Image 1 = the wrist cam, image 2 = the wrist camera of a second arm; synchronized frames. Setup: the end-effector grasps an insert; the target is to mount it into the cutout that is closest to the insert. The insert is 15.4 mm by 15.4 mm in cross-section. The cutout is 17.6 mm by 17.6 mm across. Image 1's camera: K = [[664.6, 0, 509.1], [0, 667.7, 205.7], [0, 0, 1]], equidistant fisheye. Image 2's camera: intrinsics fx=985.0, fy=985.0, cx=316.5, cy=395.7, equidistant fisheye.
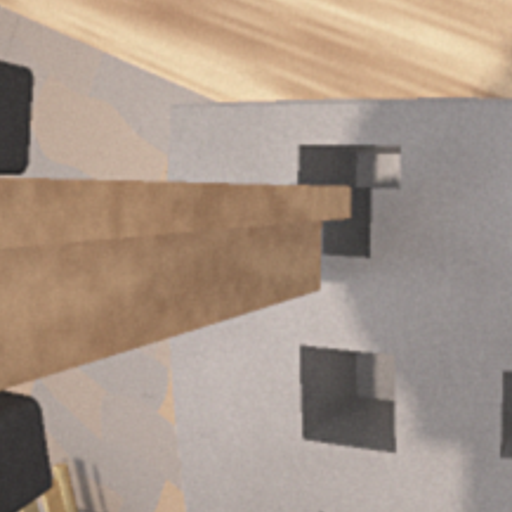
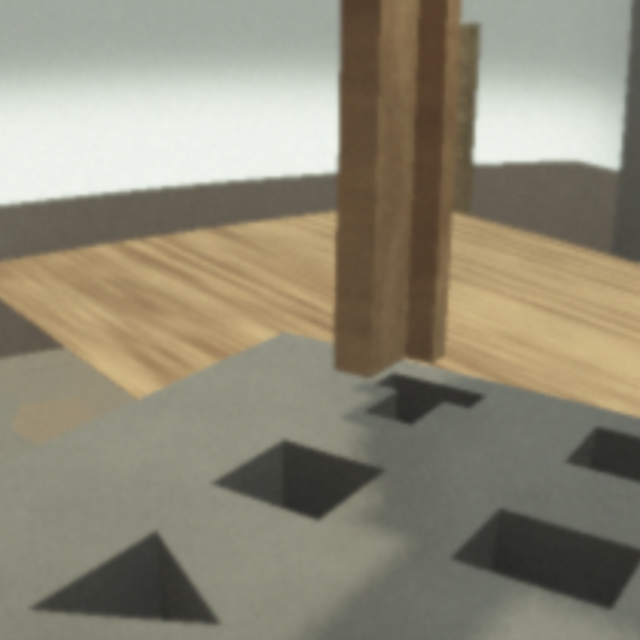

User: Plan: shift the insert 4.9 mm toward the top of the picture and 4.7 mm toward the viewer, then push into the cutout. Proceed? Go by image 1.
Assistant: Yes. It's already straight, so go ahead.
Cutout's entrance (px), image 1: (346, 200)
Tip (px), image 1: (302, 237)
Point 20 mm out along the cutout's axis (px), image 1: (289, 203)
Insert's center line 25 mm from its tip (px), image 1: (208, 250)
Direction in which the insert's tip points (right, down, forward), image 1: [0.15, -0.02, 0.99]
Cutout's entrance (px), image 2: (414, 400)
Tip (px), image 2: (377, 359)
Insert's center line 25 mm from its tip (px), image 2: (383, 198)
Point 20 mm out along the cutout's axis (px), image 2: (421, 278)
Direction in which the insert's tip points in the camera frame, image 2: [-0.01, 0.93, 0.37]
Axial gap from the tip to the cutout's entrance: 7.6 mm
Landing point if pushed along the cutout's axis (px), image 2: (375, 405)
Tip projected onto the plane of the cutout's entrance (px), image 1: (323, 234)
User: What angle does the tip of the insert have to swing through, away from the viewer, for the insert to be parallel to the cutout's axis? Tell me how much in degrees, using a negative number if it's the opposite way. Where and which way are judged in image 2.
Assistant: 1
